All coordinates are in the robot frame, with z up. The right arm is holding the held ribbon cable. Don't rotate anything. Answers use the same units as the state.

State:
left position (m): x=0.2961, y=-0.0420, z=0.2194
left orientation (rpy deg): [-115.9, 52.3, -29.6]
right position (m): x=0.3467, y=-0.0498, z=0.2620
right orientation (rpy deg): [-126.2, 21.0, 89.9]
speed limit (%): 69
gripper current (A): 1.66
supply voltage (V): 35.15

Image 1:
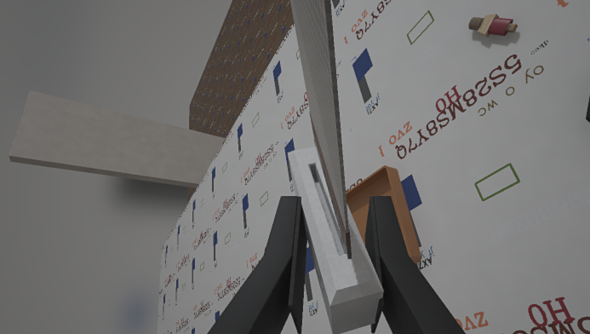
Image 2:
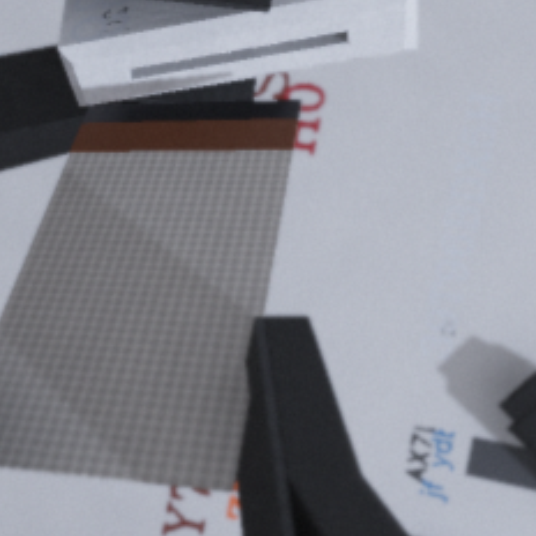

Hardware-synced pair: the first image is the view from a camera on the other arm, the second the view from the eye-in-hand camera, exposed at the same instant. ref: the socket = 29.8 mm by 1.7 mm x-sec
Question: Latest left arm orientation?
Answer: [-115.9, 52.3, -29.6]
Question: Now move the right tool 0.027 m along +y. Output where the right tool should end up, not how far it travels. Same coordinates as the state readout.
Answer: x=0.3467, y=-0.0228, z=0.2620
